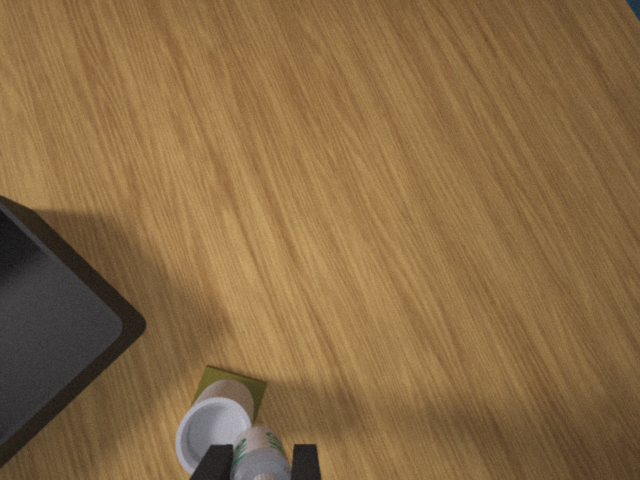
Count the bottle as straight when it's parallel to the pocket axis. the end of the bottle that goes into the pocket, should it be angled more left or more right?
right
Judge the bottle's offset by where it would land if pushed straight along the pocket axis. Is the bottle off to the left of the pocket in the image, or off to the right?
It's off to the right.
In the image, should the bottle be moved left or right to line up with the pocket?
Left
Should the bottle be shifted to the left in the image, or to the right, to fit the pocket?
It should be shifted to the left.
